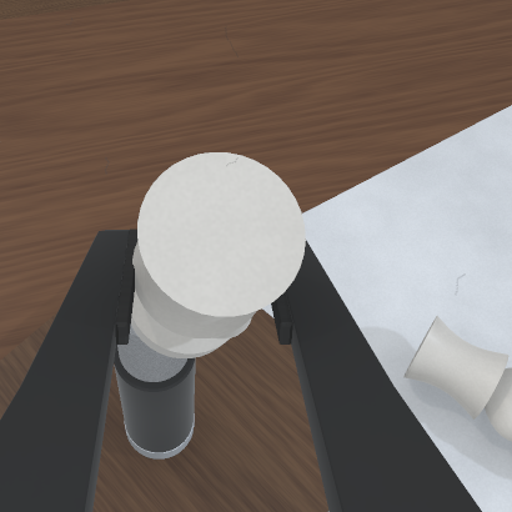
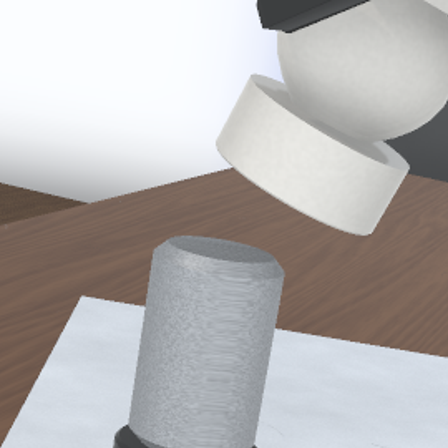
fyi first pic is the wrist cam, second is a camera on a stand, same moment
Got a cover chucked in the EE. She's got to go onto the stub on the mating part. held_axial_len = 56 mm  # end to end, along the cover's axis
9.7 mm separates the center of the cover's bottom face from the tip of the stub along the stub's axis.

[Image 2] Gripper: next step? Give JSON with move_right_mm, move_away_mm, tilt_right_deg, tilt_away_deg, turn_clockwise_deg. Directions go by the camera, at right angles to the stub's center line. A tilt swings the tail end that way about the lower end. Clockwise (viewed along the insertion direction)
{"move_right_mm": -8.7, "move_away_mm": -4.1, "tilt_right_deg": -19, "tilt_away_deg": 4, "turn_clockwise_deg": 0}
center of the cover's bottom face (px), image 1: (183, 298)
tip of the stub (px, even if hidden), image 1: (150, 297)
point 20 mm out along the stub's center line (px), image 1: (146, 251)
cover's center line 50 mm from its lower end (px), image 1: (216, 241)
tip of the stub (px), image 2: (221, 249)
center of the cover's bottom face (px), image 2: (294, 187)
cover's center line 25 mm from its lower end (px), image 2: (383, 27)
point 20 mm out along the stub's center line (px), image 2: (244, 105)
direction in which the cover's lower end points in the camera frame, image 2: [-0.49, 0.80, 0.34]
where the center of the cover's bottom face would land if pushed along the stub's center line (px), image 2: (282, 254)
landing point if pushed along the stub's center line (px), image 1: (183, 319)
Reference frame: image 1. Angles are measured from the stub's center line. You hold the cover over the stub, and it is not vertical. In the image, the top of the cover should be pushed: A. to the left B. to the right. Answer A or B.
A
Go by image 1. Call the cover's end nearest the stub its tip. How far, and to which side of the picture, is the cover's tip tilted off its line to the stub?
5° to the left
